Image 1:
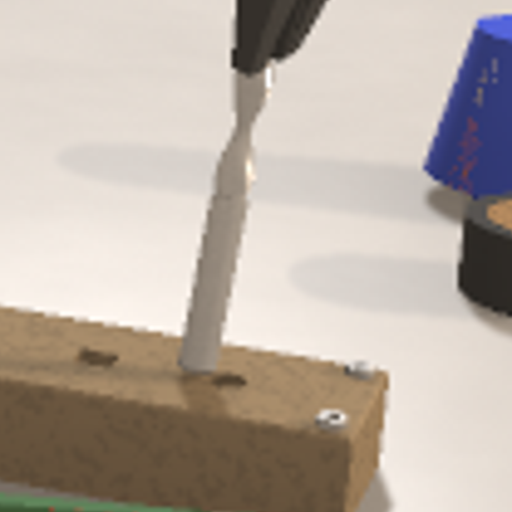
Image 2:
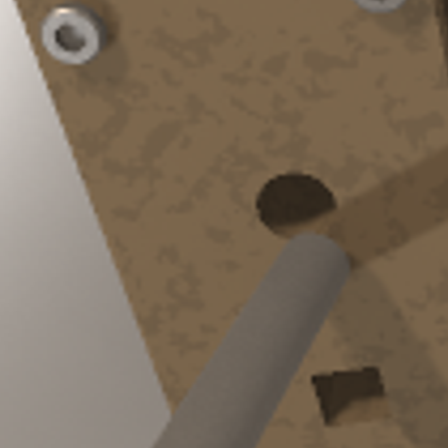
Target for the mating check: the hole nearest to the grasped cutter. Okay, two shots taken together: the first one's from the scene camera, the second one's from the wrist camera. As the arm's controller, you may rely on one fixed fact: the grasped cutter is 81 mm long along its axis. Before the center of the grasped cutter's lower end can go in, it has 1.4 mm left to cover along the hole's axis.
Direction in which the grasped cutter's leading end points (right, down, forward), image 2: [0.23, -0.41, 0.88]
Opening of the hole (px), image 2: (296,207)
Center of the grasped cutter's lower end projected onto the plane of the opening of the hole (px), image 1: (195,377)
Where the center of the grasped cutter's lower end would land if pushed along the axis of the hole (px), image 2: (319,251)
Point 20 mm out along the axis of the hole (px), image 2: (268,323)
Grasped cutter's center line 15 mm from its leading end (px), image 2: (266,345)
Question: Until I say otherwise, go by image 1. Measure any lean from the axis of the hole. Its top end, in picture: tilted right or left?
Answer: right
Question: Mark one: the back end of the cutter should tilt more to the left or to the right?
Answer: left
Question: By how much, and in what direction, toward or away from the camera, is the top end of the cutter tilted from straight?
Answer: 12.4° away from the camera
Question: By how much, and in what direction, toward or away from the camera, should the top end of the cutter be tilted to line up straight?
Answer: 12.4° toward the camera
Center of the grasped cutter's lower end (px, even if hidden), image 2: (318,259)
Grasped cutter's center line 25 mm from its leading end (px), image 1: (219,250)
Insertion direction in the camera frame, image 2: [0.00, -0.42, 0.91]
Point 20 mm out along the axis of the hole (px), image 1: (236,287)
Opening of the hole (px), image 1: (226,380)
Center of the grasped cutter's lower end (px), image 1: (195,370)
